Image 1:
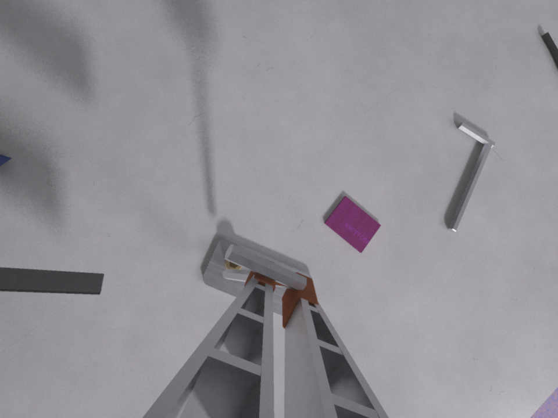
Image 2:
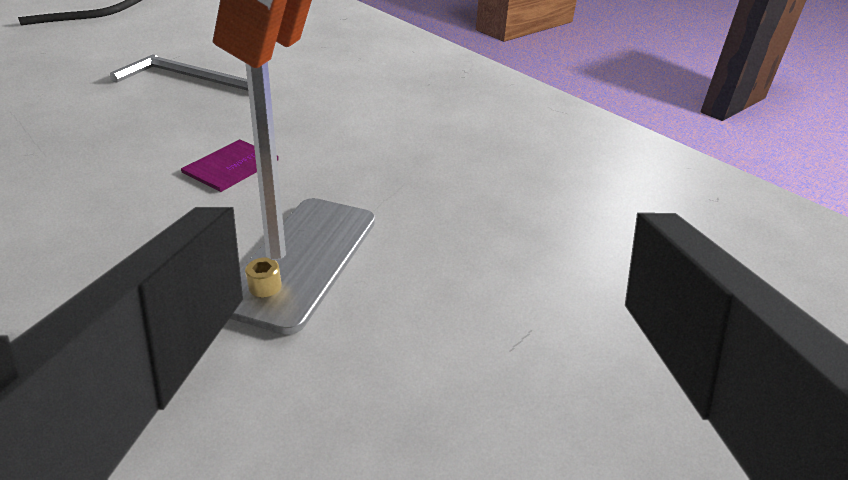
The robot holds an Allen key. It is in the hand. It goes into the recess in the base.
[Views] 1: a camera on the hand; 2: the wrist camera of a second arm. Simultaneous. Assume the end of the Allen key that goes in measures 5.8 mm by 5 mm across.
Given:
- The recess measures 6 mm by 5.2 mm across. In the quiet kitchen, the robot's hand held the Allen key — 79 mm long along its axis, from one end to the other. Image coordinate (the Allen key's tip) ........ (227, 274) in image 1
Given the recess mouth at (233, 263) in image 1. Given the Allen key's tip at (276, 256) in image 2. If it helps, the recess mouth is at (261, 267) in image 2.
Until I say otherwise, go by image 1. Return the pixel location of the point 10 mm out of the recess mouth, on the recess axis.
(234, 263)
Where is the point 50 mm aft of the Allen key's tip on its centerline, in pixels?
(264, 278)
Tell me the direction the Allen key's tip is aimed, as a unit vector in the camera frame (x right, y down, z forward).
[-0.46, 0.15, 0.87]
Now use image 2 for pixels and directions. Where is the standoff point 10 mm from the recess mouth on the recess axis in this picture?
(257, 242)
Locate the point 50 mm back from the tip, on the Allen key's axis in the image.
(258, 84)
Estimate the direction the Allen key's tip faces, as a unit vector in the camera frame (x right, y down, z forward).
[0.01, 0.94, 0.34]
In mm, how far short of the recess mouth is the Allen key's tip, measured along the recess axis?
7.3 mm
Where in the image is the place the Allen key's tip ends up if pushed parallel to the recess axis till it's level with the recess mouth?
(279, 275)
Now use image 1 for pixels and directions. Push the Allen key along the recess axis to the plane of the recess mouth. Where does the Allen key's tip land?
(227, 273)
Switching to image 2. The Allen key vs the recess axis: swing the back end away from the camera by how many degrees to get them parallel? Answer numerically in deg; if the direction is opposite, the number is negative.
-18
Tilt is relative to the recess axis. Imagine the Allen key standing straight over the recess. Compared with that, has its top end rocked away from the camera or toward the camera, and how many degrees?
Away from the camera, 18 degrees.
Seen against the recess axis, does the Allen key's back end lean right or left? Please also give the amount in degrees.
right, 3 degrees
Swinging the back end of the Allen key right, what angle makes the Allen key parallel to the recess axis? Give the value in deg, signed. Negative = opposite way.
-3
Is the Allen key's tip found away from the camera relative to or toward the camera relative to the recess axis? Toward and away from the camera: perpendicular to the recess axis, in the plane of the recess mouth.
toward
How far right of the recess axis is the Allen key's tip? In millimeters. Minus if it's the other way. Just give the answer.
4.7
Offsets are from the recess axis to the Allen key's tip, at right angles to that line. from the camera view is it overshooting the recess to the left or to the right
to the right
